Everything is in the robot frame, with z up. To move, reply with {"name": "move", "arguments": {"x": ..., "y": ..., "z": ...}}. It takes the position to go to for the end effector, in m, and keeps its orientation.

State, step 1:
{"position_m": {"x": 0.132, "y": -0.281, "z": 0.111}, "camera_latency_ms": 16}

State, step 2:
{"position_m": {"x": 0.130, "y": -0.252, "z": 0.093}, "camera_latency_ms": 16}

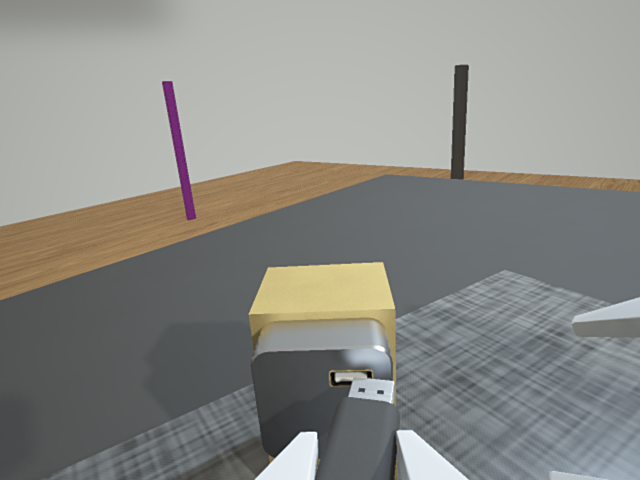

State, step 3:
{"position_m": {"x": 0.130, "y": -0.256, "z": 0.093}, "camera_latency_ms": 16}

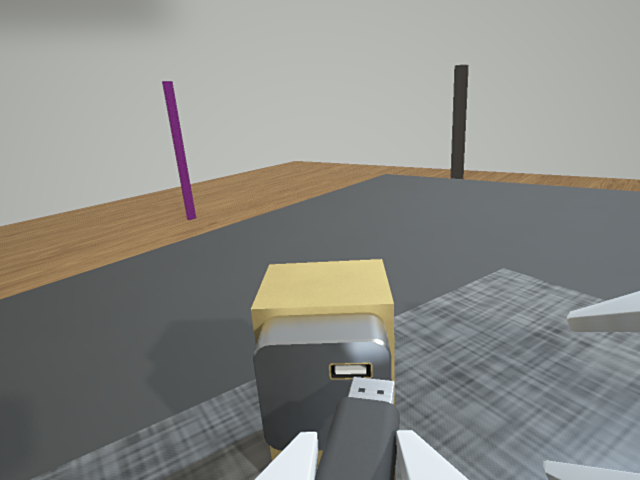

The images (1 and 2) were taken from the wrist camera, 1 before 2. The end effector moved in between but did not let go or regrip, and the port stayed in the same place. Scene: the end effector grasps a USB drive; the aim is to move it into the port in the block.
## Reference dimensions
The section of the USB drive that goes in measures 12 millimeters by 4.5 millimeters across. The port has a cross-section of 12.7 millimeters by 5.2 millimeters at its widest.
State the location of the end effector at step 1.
{"x": 0.132, "y": -0.281, "z": 0.111}
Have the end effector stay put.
{"name": "move", "arguments": {"x": 0.130, "y": -0.256, "z": 0.093}}
